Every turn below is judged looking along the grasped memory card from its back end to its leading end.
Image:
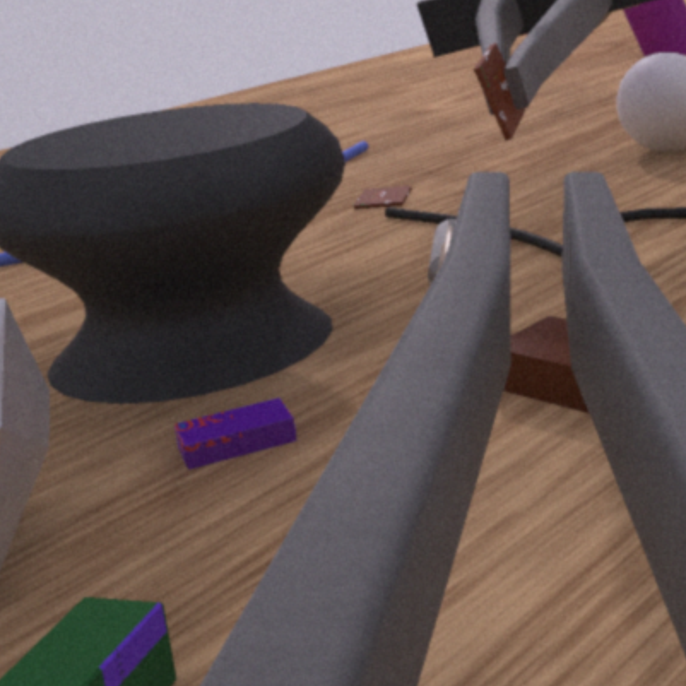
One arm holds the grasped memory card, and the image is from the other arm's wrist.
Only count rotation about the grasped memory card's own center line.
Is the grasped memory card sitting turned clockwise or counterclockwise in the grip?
clockwise
